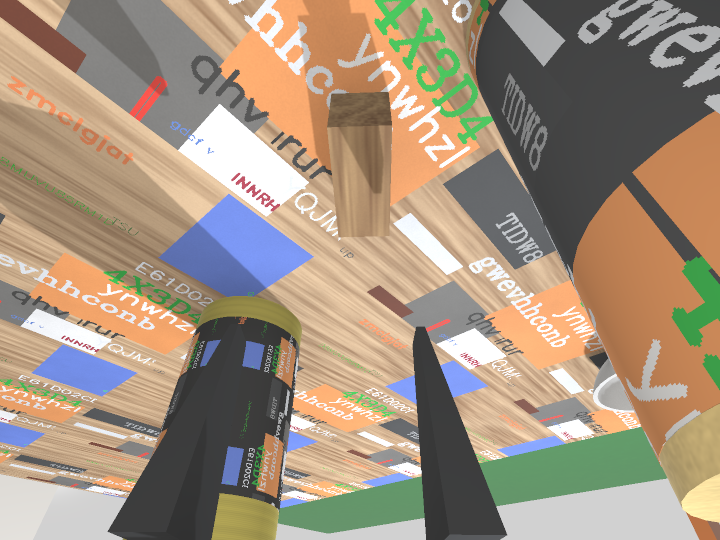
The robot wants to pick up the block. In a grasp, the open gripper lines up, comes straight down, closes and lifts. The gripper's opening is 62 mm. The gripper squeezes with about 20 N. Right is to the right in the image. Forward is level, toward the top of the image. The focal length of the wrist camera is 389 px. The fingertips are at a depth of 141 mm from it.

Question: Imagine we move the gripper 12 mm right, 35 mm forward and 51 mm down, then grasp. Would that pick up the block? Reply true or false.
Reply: true

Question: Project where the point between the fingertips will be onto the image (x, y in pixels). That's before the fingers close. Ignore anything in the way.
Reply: [362, 171]

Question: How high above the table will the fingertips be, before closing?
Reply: 15 mm

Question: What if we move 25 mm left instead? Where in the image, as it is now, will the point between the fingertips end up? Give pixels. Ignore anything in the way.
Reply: [259, 333]

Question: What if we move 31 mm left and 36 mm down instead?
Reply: [261, 261]

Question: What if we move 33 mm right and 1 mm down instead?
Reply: [419, 331]

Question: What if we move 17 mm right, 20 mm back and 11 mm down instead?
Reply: [373, 338]
